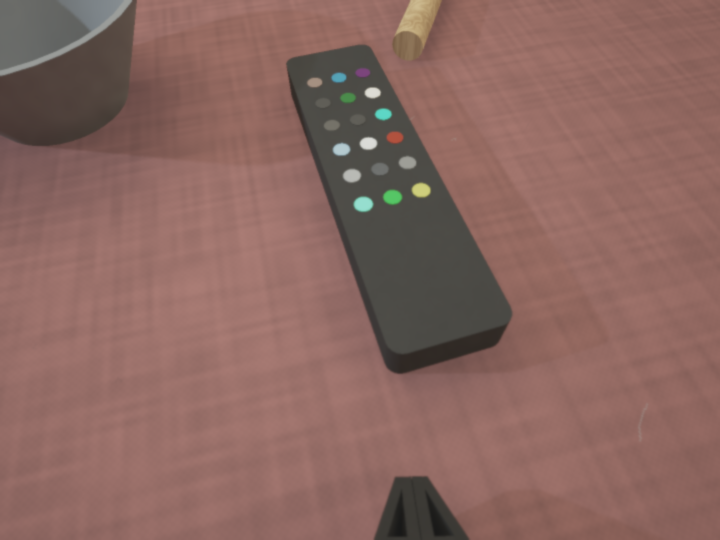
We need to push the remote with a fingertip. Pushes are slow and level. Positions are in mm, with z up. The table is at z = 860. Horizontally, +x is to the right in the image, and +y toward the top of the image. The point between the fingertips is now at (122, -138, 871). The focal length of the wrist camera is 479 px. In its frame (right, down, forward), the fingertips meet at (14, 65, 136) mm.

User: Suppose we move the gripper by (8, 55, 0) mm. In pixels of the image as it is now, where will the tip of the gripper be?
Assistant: (424, 325)

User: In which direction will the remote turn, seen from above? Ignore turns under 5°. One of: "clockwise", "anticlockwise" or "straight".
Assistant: straight

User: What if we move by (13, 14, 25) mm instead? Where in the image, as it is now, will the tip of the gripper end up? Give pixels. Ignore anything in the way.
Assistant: (466, 427)
